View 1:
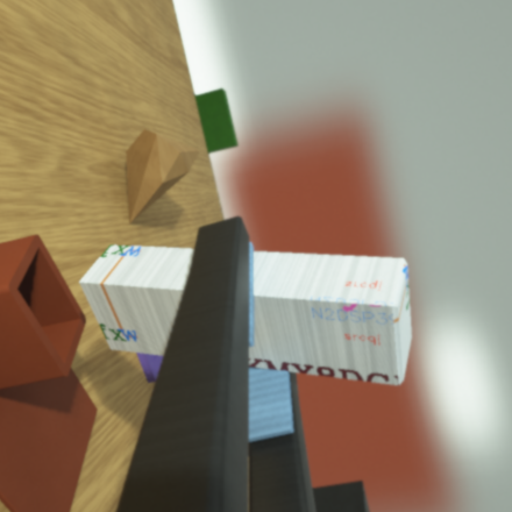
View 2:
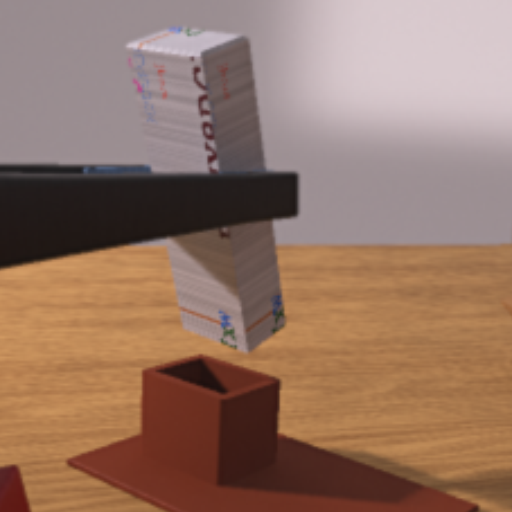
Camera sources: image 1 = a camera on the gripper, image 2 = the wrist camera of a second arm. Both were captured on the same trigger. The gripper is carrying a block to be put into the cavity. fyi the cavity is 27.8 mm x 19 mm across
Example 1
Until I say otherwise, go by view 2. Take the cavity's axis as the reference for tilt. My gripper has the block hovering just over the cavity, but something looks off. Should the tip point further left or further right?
Further left.
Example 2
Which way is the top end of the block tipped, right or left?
It's tipped left.
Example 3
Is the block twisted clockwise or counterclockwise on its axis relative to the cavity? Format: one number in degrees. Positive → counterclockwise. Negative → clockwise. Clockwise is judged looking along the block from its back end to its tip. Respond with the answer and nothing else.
0
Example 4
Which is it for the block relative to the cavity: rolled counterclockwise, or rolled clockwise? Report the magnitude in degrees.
0°
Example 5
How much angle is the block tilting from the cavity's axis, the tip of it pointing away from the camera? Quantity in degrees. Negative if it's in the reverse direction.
+17
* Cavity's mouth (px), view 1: (51, 305)
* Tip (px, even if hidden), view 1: (107, 297)
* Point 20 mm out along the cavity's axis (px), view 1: (117, 290)
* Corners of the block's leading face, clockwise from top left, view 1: (106, 249), (132, 310), (108, 344), (79, 282)
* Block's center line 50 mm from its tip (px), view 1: (269, 311)
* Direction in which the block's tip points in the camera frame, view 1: [-0.92, -0.05, 0.38]
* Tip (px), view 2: (234, 329)
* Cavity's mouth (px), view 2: (211, 375)
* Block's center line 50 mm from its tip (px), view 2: (208, 170)
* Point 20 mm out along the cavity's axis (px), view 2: (213, 309)
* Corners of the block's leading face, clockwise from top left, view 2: (188, 330), (222, 307), (281, 328), (248, 353)
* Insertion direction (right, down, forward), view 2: [-0.07, 0.97, 0.24]
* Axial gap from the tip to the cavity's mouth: 14 mm
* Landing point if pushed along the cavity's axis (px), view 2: (232, 375)
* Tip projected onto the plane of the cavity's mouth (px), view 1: (62, 306)
